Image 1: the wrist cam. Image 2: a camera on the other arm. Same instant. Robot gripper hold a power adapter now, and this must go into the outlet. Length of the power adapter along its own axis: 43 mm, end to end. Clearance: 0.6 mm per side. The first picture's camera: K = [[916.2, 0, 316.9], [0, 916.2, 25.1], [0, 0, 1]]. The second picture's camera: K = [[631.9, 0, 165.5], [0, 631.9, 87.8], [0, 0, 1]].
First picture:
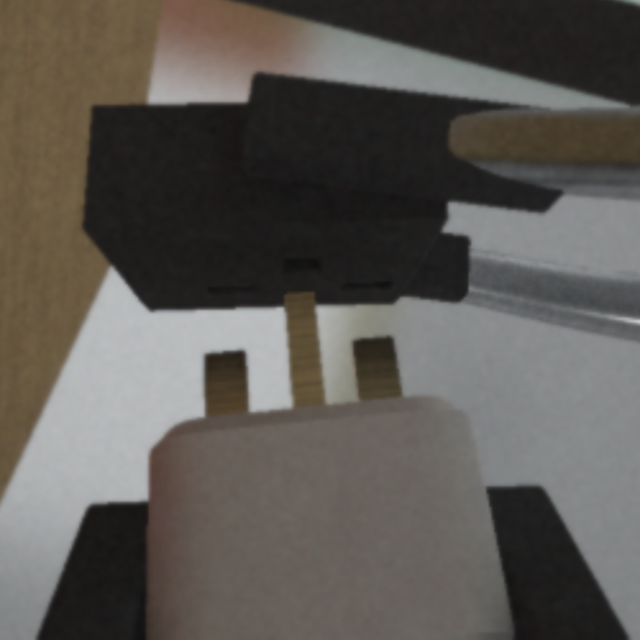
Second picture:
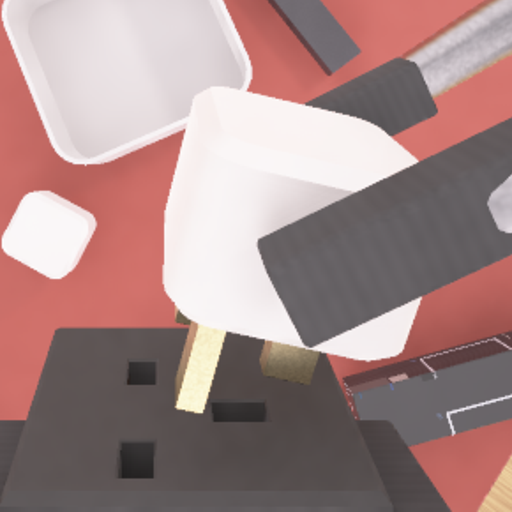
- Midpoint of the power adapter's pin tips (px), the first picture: x=299, y=323
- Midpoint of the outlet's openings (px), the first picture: x=300, y=276
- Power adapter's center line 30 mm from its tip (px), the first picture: x=320, y=563
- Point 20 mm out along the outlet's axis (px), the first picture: x=304, y=417
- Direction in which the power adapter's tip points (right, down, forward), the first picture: [-0.10, -0.76, 0.64]
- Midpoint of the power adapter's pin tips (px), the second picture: x=240, y=365
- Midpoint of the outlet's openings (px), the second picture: x=195, y=410
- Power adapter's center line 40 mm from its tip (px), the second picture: x=306, y=145
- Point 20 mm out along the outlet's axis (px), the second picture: x=196, y=300
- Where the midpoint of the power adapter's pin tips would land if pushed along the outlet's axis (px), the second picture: x=239, y=408
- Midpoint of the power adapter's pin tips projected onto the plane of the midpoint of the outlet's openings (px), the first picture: x=297, y=265
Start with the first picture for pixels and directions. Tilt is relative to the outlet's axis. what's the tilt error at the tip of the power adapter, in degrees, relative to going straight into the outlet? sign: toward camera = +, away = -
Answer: -13°
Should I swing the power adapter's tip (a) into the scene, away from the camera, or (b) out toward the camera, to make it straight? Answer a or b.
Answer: b
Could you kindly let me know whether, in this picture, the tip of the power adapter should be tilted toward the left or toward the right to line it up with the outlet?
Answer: The tip should be tilted toward the right.
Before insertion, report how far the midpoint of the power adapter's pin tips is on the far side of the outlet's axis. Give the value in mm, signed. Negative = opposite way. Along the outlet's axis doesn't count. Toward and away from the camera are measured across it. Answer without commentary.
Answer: -7.6
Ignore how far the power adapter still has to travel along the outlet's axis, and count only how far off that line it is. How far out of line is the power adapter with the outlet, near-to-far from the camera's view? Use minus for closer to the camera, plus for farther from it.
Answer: -7.6 mm
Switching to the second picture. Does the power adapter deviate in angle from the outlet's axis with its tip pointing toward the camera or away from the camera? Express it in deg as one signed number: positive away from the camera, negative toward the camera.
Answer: 2
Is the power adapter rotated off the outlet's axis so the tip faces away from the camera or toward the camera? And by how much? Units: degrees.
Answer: Away, 2 degrees
